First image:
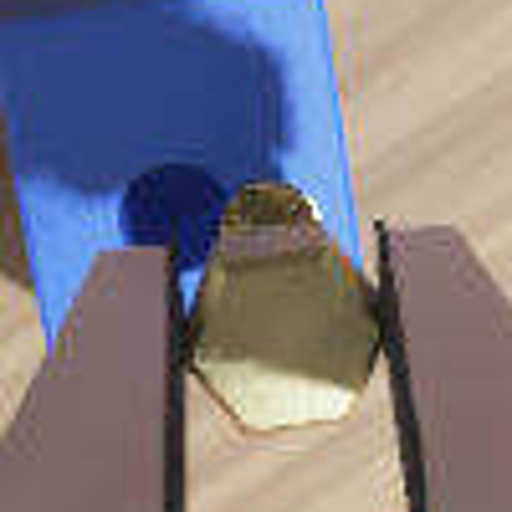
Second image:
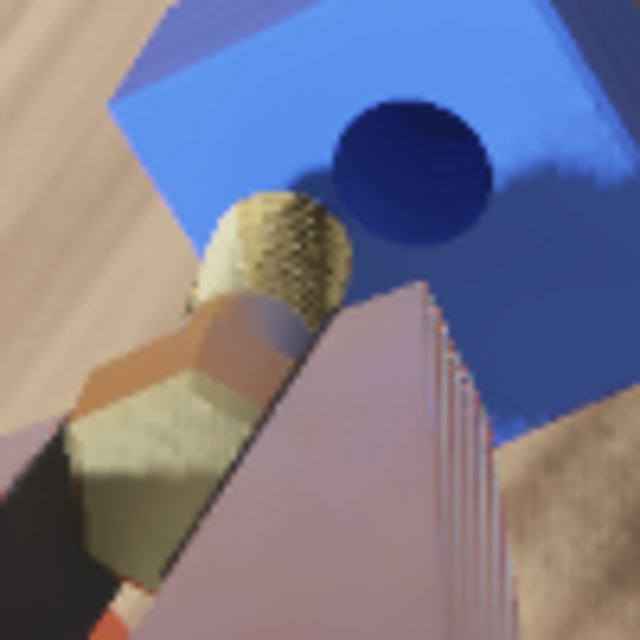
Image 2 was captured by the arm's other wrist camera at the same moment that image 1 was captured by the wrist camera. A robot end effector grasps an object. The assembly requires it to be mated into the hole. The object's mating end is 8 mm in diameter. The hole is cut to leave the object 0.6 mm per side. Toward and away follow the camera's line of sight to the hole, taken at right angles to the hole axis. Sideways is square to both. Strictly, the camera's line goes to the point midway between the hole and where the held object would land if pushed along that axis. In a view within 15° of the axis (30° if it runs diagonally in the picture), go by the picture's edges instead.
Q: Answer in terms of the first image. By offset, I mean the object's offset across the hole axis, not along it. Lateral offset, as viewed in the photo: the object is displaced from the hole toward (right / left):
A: Right

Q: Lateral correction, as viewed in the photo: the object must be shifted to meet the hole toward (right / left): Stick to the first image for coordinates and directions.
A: Left

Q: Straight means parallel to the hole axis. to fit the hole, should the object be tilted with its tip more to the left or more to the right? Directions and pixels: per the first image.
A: left
